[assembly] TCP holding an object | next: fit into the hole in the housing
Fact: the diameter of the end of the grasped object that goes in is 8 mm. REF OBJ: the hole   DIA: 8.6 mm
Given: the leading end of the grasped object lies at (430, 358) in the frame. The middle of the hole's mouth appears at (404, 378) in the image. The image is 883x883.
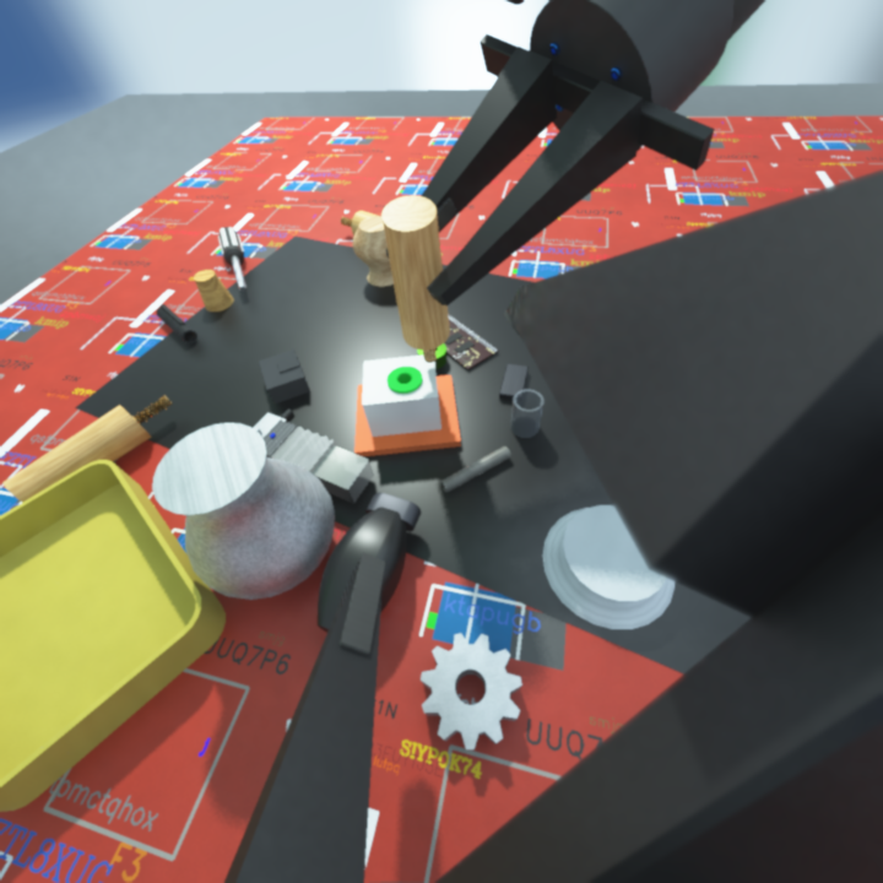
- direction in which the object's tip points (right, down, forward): [0.07, 0.46, 0.89]
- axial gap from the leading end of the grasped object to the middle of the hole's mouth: 3.5 mm
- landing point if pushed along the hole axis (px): (430, 362)
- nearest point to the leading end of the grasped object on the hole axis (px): (403, 374)

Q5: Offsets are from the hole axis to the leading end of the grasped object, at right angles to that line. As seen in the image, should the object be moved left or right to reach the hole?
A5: Left

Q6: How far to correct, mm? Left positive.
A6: 17.2 mm

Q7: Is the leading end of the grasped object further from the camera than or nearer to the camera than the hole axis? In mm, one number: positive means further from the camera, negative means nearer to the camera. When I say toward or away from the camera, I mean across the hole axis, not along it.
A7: 10.6

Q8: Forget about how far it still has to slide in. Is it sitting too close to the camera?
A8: No

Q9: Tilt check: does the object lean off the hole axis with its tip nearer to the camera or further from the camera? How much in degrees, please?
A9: 10 degrees further

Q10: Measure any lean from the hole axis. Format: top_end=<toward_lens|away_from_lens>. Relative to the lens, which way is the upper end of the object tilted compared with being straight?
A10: top_end=toward_lens
